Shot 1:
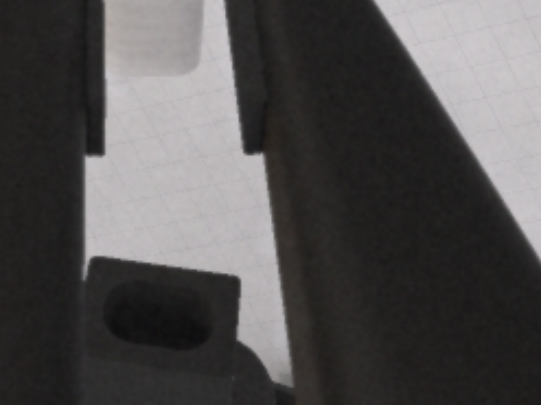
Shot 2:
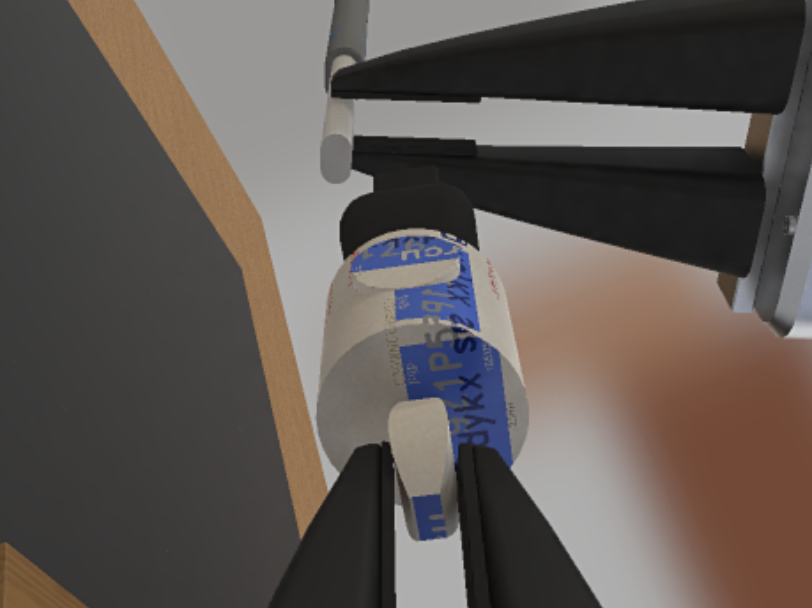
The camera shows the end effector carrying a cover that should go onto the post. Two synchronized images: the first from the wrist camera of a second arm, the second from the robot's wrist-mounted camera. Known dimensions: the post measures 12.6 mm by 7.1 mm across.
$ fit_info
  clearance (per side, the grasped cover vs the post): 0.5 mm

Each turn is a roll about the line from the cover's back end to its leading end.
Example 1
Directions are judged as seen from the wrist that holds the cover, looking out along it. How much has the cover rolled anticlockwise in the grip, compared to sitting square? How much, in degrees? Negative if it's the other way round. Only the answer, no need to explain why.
10
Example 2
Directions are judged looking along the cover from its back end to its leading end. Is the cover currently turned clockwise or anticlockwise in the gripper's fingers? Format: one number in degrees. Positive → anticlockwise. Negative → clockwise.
10
